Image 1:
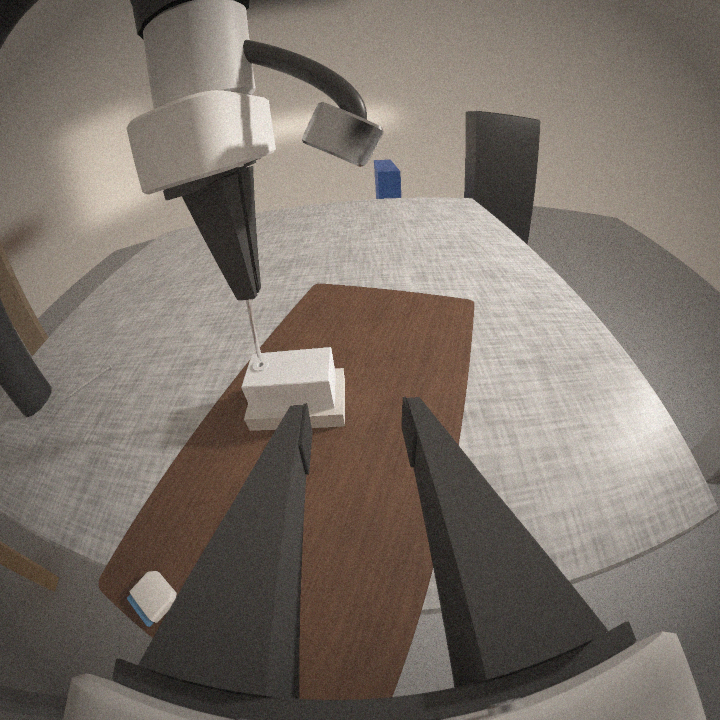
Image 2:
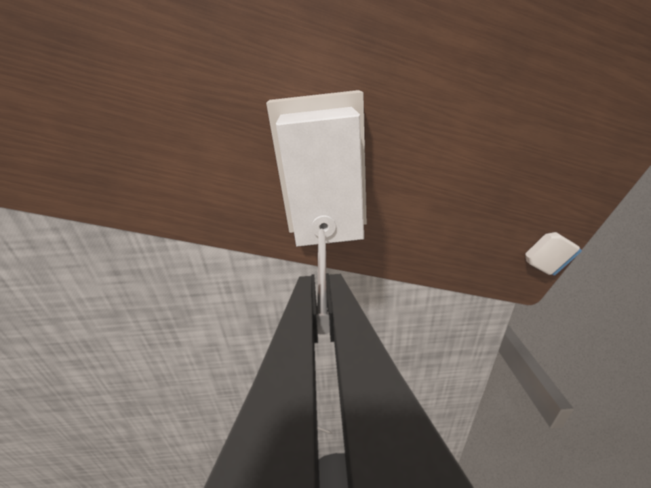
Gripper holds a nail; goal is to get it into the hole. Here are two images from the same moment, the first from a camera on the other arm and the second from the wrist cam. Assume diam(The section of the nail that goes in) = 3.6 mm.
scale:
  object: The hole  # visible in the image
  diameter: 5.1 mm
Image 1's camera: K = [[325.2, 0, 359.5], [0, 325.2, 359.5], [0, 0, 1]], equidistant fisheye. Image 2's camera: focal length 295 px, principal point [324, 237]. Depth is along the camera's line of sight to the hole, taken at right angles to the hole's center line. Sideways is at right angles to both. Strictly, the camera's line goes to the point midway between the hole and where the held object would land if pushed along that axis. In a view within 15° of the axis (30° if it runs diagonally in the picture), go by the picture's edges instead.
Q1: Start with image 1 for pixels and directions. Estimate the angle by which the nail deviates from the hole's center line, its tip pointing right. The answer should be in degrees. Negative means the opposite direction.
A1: -6

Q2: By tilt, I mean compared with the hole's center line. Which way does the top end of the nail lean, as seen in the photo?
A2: Right

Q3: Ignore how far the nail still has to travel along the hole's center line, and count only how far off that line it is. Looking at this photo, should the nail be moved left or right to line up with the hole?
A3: It should be moved left.

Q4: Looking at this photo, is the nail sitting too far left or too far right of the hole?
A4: It's sitting too far right.
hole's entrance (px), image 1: [260, 364]
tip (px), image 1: [260, 361]
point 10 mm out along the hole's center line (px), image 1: [257, 355]
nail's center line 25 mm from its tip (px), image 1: [255, 336]
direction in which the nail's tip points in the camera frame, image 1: [-0.01, 0.78, 0.63]
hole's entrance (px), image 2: [323, 227]
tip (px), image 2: [321, 228]
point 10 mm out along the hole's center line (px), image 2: [324, 235]
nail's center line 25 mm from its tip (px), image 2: [321, 248]
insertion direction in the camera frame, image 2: [-0.05, -0.50, 0.86]
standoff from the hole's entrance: 0.0028 m
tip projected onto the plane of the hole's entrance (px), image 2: [321, 226]
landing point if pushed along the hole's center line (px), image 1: [261, 363]

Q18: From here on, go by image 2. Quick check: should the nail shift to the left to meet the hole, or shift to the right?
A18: It should shift to the right.

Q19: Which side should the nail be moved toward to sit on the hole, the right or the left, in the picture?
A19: right
